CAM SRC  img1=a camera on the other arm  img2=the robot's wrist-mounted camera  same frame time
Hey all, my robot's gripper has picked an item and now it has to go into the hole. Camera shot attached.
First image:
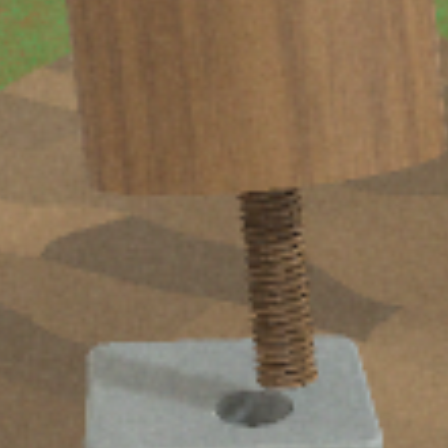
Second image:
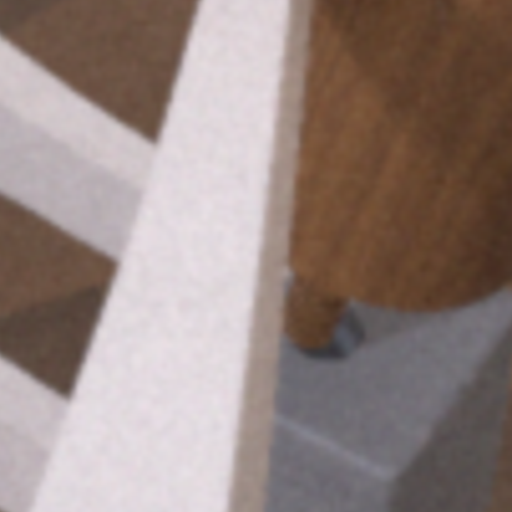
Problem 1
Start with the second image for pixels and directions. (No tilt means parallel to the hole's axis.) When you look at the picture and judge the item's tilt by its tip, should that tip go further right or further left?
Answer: The tip should go further right.
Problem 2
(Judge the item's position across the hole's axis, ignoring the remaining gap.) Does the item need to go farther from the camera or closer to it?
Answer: Farther from the camera, by 2.6 mm.
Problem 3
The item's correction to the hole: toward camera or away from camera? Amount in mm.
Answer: Away from camera, 2.6 mm.
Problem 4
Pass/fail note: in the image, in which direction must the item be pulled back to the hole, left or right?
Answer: Right
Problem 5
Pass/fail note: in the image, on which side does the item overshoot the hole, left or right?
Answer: Left
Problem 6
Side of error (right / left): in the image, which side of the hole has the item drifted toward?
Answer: Left
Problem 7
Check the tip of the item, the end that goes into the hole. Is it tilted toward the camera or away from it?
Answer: Away from it
